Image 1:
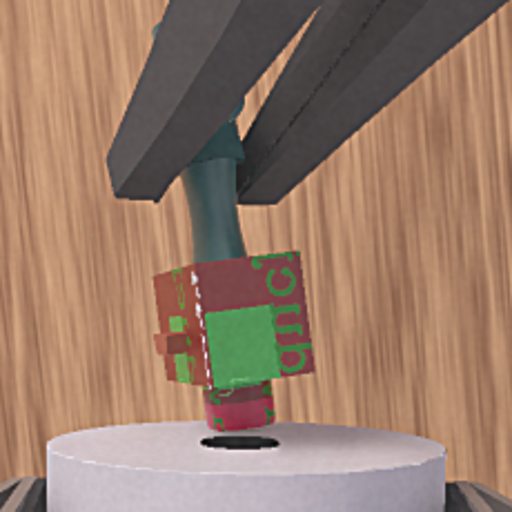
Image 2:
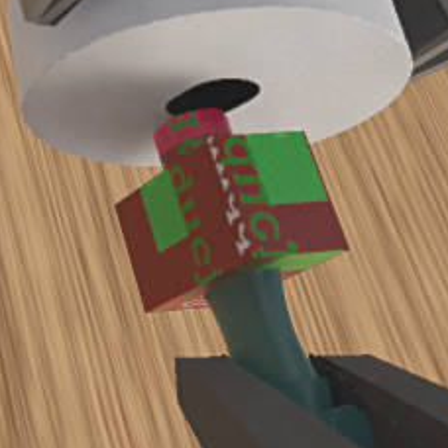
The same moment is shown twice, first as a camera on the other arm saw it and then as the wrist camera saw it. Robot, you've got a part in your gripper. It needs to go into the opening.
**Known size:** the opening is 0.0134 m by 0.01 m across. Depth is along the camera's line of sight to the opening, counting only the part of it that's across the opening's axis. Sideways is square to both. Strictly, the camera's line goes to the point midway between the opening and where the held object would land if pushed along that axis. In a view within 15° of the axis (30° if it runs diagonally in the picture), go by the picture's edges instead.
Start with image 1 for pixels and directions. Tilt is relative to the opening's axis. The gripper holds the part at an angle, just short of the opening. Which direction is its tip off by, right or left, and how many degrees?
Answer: Right, 8 degrees

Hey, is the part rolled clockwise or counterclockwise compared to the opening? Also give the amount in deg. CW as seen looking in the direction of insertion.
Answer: Counterclockwise, 13°

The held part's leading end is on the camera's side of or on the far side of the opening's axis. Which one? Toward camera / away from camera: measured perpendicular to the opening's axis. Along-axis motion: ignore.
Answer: Far side

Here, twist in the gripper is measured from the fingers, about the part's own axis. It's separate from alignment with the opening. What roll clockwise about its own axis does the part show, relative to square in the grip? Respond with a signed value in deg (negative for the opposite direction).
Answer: 15

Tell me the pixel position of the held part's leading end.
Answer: (241, 425)

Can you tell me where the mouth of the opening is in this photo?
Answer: (240, 442)

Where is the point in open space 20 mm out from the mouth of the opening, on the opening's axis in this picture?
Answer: (241, 284)

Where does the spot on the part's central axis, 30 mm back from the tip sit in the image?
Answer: (211, 196)

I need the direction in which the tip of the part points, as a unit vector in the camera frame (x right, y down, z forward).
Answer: [0.13, 0.99, 0.07]

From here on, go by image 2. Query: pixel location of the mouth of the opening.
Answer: (212, 99)

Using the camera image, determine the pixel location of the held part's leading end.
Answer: (188, 123)

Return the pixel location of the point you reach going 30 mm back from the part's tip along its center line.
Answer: (265, 357)

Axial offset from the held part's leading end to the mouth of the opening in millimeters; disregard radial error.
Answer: 1.6 mm

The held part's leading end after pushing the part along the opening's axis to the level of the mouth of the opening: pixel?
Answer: (185, 112)

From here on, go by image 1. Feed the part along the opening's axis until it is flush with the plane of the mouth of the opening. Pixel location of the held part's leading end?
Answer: (241, 437)
